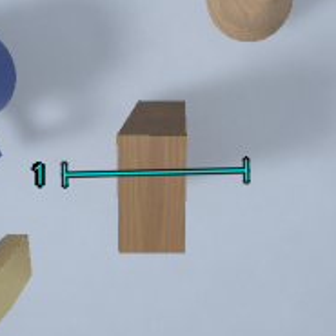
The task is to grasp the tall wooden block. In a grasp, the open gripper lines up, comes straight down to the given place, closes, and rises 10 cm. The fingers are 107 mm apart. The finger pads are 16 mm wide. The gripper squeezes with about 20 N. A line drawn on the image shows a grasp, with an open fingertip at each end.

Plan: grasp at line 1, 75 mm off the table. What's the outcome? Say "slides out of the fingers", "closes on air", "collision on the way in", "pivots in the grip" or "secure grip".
secure grip
